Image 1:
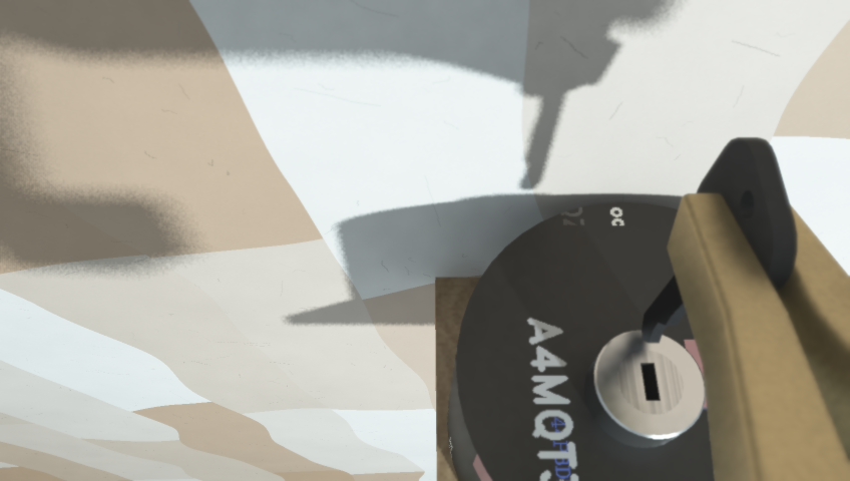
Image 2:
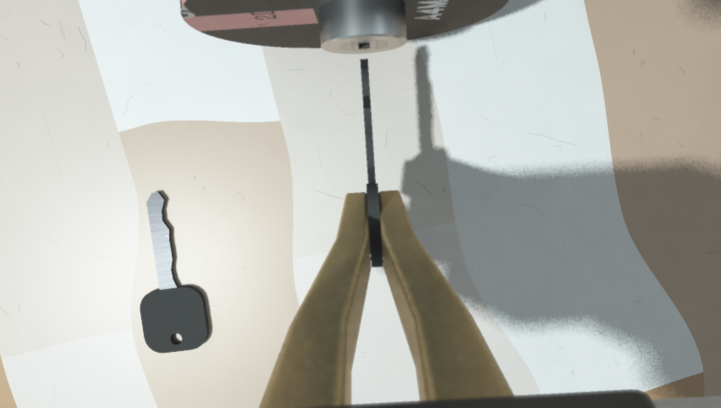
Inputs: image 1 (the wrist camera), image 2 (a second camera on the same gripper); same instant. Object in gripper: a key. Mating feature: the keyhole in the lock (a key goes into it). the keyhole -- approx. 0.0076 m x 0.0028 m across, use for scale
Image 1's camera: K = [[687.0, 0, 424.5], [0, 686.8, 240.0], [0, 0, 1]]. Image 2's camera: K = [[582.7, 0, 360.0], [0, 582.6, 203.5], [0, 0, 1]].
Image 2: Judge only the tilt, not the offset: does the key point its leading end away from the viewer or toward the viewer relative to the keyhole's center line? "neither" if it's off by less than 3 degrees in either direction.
neither
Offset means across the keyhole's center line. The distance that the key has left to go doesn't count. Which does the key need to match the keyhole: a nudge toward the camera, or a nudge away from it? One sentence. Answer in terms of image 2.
It needs a nudge toward the camera.
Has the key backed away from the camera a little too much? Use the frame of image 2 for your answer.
Yes
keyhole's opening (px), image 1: (650, 381)
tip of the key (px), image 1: (647, 335)
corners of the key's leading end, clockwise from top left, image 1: (641, 330), (651, 330), (653, 340), (642, 340)
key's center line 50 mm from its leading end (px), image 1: (755, 208)
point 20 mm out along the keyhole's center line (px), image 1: (685, 348)
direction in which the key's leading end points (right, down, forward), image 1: [-0.01, 0.47, 0.88]
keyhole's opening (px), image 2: (364, 45)
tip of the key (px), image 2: (364, 59)
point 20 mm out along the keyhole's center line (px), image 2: (369, 125)
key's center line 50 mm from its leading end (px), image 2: (375, 245)
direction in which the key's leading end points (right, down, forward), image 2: [-0.07, -1.00, -0.06]
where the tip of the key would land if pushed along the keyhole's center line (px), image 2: (363, 52)
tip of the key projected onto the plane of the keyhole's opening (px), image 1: (644, 338)
